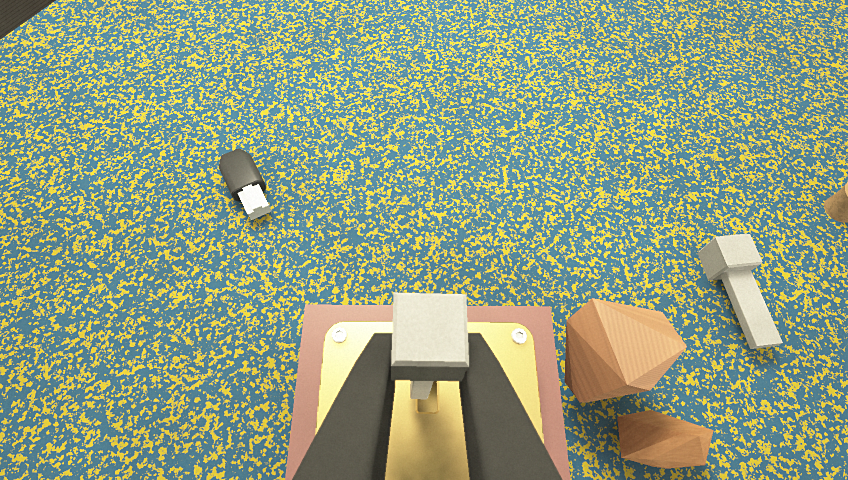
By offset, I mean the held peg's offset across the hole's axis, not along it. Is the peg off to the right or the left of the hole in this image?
The left
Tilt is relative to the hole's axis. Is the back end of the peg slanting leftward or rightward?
It slants rightward.
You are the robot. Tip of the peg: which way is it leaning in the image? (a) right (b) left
b
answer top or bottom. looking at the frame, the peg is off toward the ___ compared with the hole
top
